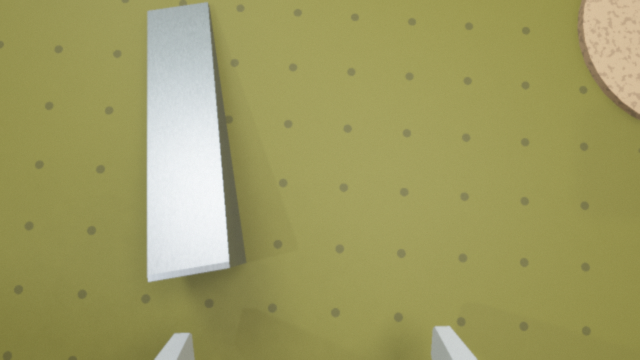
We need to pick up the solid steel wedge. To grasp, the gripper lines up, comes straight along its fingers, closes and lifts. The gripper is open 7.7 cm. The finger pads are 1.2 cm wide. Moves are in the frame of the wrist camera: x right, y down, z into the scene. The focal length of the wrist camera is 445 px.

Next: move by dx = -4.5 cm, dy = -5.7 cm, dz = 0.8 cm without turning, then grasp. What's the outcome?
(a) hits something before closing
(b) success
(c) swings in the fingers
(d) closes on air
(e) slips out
b
